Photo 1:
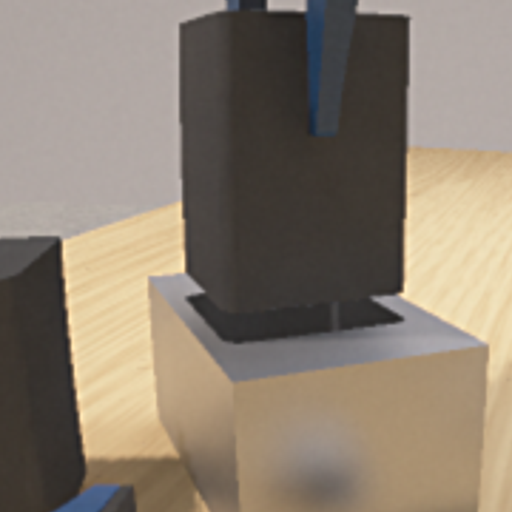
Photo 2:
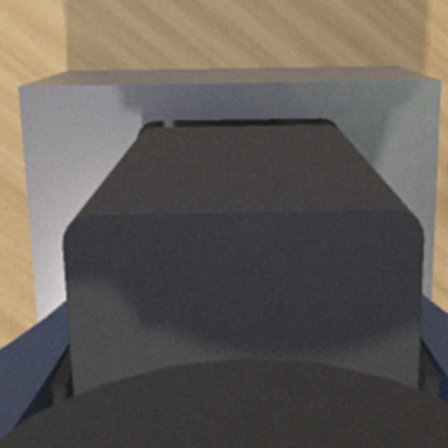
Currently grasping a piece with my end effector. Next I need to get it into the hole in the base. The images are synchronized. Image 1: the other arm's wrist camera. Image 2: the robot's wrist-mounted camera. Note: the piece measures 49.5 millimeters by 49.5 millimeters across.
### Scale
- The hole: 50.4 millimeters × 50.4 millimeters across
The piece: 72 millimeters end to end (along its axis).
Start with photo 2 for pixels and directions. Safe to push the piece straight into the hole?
Yes. It's lined up and straight, so slide it straight in.
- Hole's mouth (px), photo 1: [289, 307]
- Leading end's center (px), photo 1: [289, 281]
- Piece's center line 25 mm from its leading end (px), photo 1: [287, 191]
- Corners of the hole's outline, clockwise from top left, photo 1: [181, 295], [337, 278], [411, 321], [226, 345]
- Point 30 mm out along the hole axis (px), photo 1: [288, 200]
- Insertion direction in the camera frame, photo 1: [-0.02, 0.95, 0.32]
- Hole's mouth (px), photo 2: [240, 218]
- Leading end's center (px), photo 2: [242, 227]
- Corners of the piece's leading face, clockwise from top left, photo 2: [134, 127], [345, 124], [342, 320], [144, 324]
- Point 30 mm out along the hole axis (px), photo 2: [241, 258]
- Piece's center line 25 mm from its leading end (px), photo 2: [243, 263]
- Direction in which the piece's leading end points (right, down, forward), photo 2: [-0.02, -0.22, 0.98]
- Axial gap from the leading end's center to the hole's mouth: 8 mm
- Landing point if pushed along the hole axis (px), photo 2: [242, 218]
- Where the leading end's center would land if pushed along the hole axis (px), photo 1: [289, 307]
